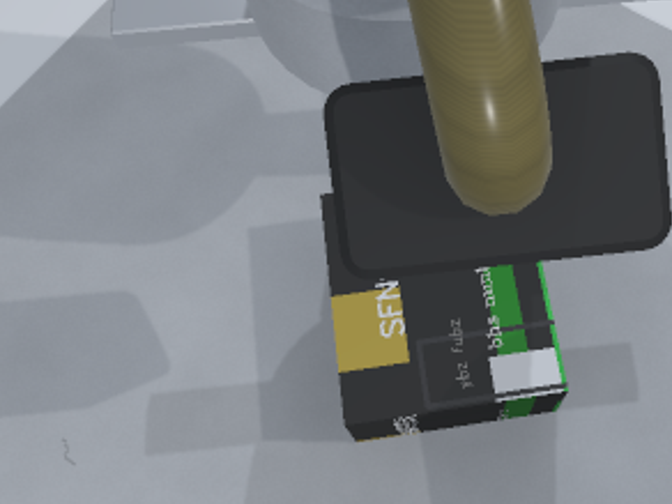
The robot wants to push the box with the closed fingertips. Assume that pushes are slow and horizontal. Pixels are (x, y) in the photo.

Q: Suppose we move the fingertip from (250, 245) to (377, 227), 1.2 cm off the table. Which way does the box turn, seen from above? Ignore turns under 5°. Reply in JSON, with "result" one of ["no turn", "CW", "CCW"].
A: {"result": "CW"}
